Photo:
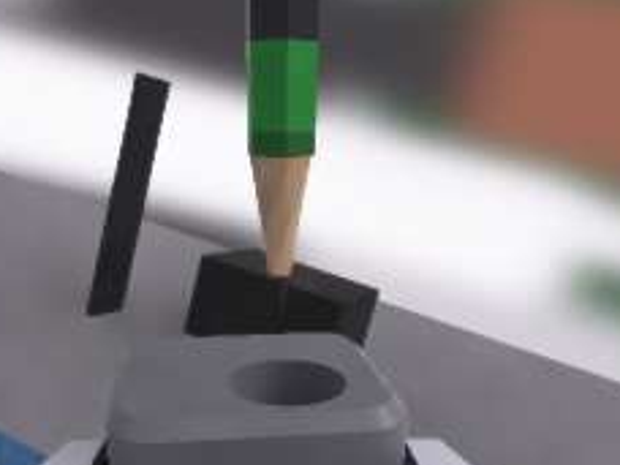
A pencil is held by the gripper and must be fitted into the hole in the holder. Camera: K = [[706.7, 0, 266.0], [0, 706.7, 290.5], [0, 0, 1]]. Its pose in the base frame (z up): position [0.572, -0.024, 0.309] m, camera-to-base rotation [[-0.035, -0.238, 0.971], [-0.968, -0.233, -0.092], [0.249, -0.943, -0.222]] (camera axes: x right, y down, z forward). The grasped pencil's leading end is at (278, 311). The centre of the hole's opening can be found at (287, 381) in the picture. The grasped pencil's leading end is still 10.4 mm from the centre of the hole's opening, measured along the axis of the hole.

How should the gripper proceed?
It's lined up and straight, so slide it straight in.

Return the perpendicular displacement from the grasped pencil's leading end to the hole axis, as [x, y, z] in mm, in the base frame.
[-1.2, -1.2, 0.3]

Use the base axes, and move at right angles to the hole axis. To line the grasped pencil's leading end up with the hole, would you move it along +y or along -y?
-y
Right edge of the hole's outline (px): (346, 381)
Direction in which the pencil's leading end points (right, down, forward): [0.00, 0.96, 0.26]
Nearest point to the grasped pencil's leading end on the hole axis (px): (287, 313)
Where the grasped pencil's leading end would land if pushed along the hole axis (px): (278, 378)
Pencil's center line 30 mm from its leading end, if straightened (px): (280, 95)
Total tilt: 0 degrees
